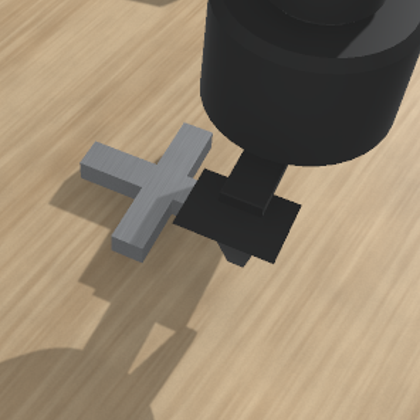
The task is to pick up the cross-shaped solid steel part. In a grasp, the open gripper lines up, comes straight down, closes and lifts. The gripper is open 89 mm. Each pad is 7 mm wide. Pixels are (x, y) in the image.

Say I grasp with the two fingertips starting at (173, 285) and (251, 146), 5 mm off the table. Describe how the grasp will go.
It's held firmly, and lifts cleanly.
